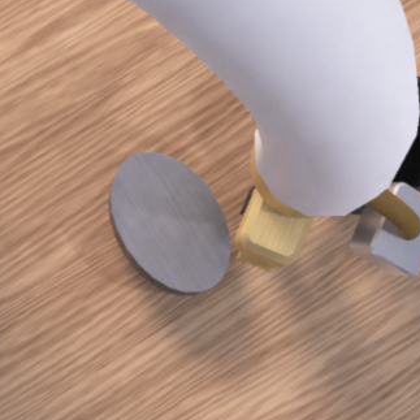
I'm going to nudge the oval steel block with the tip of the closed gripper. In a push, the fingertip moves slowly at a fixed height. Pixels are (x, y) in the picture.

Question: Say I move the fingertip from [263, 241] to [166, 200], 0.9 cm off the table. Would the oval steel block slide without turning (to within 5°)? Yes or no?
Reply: No
